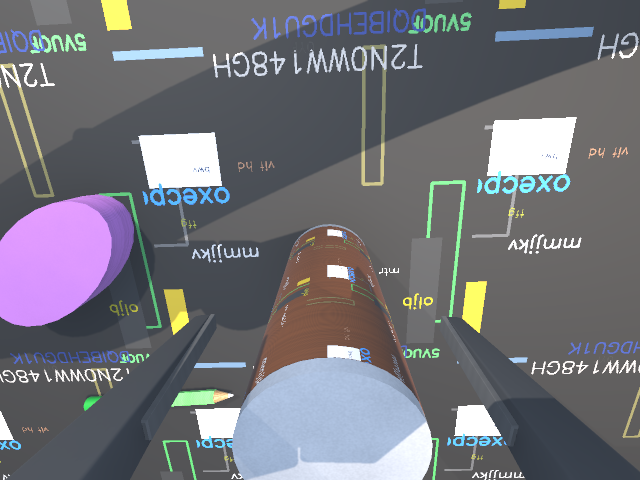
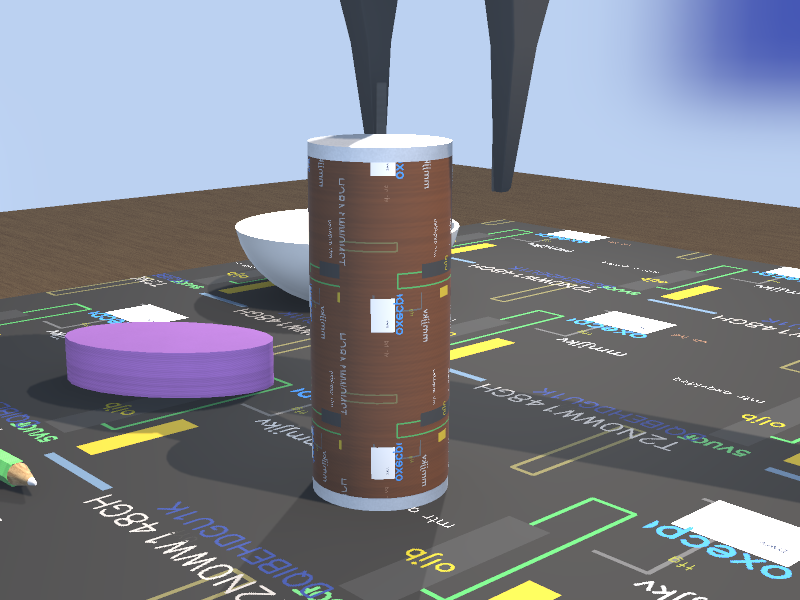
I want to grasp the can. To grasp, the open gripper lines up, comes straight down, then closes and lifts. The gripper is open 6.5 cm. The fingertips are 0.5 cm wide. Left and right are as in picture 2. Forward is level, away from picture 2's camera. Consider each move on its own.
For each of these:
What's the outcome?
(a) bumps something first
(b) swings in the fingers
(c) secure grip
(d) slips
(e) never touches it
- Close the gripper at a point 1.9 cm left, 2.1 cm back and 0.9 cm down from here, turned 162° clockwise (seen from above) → c
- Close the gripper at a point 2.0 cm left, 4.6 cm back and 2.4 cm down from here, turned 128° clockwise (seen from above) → d
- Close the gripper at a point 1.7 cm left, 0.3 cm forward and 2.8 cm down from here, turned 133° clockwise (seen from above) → d
